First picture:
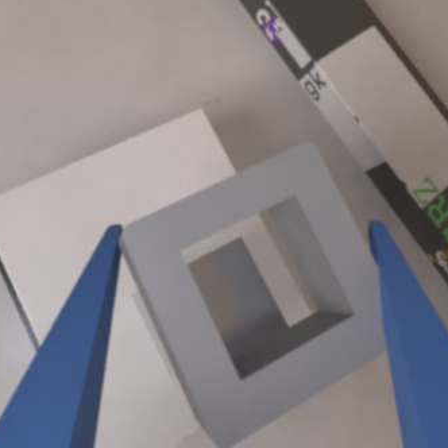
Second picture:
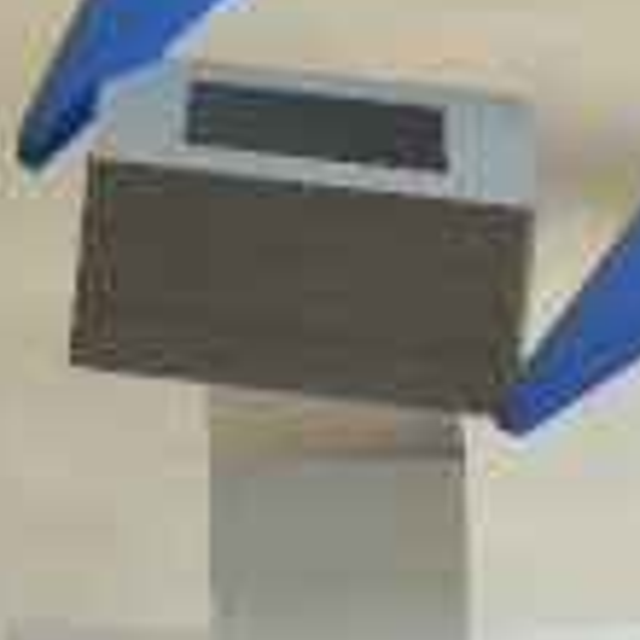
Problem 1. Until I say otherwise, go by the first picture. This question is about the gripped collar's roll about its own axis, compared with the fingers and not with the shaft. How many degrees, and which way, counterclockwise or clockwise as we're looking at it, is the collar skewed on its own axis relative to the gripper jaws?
25.9 degrees counterclockwise
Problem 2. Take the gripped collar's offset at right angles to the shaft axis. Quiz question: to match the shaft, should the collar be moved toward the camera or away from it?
Toward it
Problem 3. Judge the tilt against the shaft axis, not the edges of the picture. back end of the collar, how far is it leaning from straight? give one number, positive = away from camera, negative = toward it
-6.2°
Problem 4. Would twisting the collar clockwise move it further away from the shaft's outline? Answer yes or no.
Yes
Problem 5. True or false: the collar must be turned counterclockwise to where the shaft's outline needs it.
True
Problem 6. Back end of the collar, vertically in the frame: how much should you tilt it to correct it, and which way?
2.9°, up
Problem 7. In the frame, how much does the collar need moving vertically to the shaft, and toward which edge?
4.0 mm, toward the bottom edge
